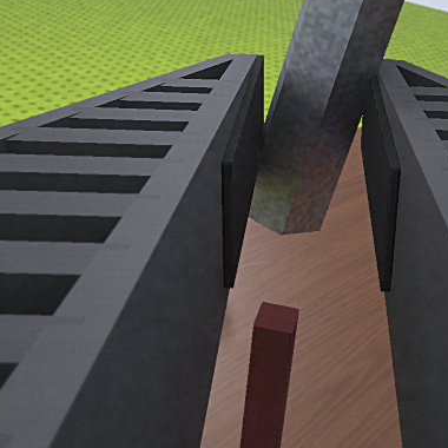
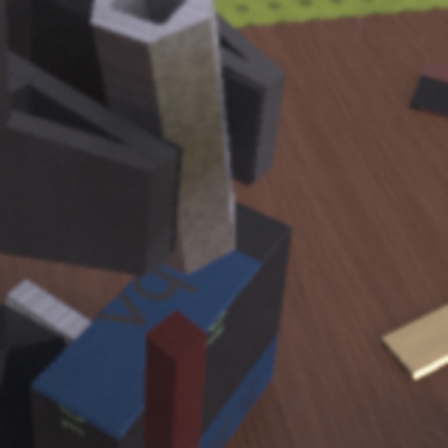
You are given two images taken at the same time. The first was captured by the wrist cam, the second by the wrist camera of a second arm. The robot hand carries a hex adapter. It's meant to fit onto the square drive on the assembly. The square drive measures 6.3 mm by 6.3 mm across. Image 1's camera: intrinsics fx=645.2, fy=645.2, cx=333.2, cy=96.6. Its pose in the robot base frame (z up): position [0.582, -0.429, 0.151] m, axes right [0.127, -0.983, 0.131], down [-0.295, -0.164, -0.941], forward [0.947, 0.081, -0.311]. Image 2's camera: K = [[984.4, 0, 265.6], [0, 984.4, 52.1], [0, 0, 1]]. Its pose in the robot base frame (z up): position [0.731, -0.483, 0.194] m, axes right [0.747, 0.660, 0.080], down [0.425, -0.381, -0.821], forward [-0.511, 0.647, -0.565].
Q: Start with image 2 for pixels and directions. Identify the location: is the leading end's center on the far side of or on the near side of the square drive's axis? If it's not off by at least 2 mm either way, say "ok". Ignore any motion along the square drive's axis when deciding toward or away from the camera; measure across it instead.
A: ok

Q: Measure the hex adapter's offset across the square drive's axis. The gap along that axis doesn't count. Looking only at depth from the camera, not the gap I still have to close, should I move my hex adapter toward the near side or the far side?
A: Toward the near side.

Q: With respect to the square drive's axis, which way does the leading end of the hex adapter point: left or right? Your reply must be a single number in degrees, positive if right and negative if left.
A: 7

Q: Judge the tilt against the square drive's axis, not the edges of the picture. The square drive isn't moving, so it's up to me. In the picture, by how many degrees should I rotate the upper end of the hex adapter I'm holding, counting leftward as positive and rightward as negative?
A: -7°

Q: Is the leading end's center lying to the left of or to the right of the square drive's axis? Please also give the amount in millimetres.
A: 1.0 mm right

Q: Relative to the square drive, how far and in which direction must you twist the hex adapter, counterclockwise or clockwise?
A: Twist it 13° clockwise.

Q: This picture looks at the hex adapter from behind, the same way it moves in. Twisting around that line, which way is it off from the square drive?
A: Counterclockwise.

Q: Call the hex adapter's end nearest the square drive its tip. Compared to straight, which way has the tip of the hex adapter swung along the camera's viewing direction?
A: Away from the camera

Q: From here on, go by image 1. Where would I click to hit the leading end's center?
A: [280, 211]

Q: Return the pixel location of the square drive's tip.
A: [276, 317]

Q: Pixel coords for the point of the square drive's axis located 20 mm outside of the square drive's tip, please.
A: [290, 206]

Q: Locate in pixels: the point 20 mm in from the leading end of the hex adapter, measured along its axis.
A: [320, 92]

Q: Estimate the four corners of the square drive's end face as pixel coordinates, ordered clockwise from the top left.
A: [262, 301], [299, 308], [292, 333], [252, 325]

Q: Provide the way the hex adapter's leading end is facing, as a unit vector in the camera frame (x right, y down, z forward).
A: [-0.31, 0.90, 0.31]

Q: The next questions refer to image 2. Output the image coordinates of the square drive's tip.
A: [176, 334]

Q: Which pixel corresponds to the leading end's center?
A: [188, 231]

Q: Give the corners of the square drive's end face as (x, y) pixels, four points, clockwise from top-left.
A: [143, 334], [176, 309], [208, 334], [176, 361]

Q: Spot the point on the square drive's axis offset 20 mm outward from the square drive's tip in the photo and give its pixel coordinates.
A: [181, 231]

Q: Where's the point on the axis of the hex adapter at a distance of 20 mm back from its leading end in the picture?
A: [172, 125]

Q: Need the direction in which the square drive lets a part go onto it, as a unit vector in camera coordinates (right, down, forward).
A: [-0.08, 0.82, 0.57]

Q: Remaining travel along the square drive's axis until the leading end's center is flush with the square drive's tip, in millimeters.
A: 18.9 mm

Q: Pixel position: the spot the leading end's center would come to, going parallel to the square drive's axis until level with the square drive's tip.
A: [183, 328]

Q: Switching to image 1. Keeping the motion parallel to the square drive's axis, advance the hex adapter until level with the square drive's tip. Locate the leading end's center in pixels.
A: [267, 315]
